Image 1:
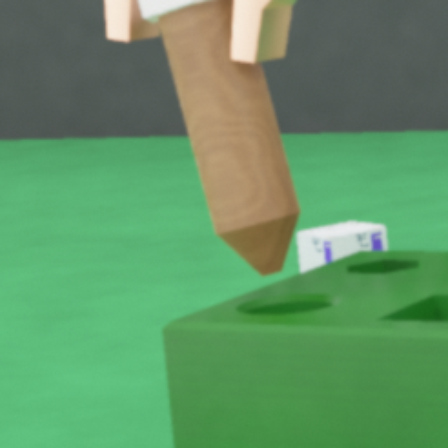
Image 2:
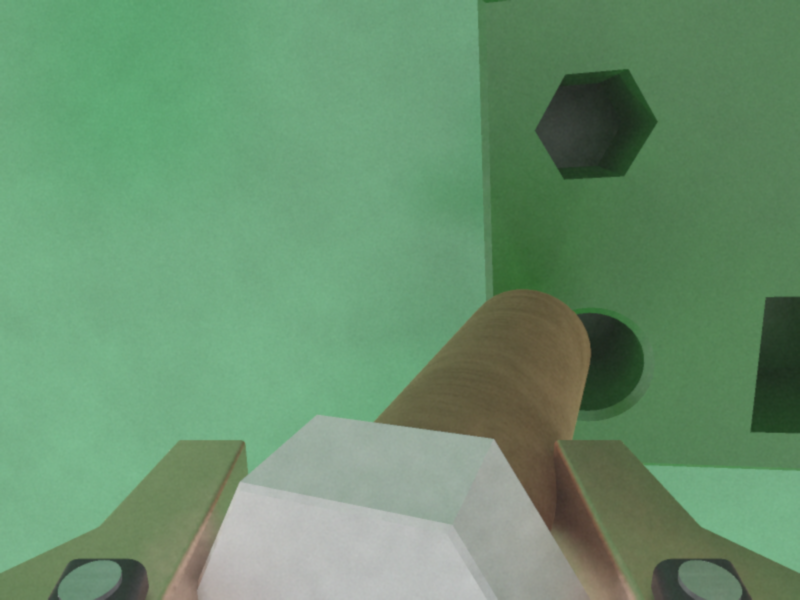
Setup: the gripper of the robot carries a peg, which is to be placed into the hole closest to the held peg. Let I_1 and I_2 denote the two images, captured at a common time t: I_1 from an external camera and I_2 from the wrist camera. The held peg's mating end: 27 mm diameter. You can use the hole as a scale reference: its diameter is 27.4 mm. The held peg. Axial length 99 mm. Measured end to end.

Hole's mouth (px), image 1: [288, 303]
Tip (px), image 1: [271, 273]
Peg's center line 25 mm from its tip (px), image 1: [250, 195]
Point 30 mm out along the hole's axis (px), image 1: [279, 204]
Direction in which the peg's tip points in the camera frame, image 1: [0.26, 0.97, -0.04]
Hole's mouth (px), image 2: [589, 366]
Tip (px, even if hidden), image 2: [537, 326]
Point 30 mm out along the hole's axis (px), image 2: [609, 423]
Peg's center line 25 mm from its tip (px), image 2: [517, 363]
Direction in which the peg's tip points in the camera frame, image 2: [0.38, -0.26, 0.89]
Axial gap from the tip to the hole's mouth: 6 mm
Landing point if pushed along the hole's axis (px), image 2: [536, 318]
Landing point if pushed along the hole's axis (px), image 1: [273, 294]
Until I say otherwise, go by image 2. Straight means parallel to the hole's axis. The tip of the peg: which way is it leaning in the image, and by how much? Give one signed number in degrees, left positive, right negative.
-11°
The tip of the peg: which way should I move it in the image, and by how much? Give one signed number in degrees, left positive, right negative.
11°
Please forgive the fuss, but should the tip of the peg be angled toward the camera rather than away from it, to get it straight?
Yes
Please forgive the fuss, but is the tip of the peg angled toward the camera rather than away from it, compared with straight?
No
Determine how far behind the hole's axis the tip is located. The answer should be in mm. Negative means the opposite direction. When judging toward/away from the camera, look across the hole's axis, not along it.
-16
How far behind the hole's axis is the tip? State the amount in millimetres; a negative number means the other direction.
-16
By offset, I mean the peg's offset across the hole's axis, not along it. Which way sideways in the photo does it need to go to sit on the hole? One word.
right
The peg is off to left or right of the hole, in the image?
Left
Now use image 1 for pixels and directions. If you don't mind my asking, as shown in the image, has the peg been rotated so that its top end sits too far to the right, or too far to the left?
Its top end sits 10° too far to the left.
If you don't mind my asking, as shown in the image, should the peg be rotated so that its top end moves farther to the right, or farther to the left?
Its top end should move 10° farther to the right.
